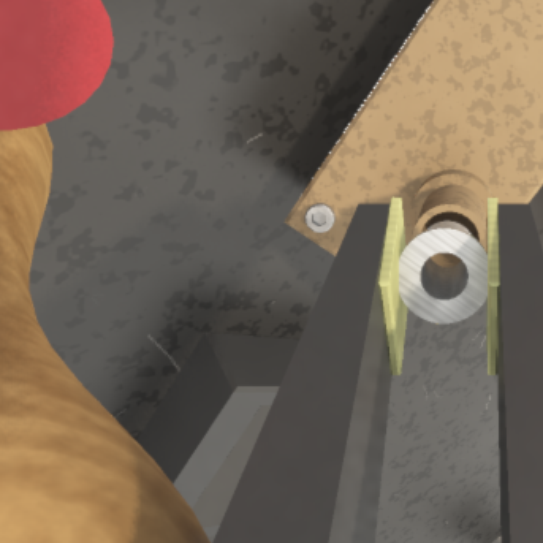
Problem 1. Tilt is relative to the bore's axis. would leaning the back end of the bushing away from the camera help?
yes
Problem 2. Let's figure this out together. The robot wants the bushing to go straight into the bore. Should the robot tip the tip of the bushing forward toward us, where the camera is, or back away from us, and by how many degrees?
Forward toward us, 9 degrees.
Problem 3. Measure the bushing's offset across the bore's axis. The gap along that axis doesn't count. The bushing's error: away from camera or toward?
Toward the camera.
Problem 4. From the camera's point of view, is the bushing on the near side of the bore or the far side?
The near side.
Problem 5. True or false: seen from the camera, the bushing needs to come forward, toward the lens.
False
